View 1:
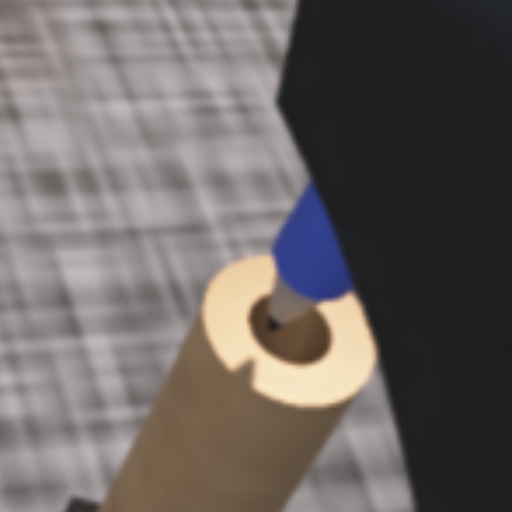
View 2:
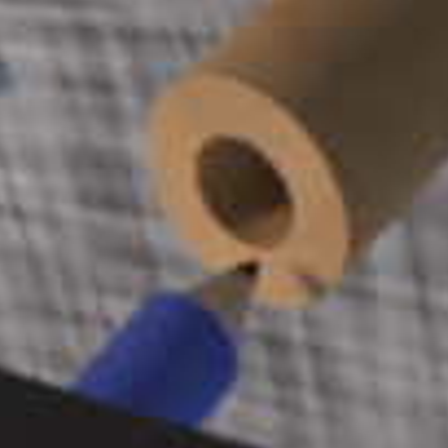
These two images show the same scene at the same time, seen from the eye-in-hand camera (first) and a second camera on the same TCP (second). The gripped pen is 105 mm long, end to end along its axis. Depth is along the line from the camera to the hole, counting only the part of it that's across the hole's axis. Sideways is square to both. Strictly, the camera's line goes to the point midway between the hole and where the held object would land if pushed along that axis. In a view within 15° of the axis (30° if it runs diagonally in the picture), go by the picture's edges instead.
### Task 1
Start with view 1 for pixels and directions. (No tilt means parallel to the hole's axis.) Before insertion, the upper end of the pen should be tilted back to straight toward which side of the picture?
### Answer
Left
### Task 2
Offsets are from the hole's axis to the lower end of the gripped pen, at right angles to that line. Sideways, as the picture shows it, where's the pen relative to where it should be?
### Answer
Too far left
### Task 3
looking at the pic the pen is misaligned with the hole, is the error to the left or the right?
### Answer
to the left
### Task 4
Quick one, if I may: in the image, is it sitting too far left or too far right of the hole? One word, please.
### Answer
left
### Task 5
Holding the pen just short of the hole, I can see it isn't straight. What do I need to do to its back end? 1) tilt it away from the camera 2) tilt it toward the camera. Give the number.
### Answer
1
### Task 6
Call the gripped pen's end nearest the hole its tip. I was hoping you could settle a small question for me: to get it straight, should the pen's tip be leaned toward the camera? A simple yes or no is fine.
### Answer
Yes
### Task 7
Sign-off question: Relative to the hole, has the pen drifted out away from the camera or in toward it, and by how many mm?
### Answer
In toward the camera, 4 mm
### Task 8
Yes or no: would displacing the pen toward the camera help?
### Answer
No
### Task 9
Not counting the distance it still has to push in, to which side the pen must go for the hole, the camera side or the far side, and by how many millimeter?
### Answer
To the far side, 4 mm.
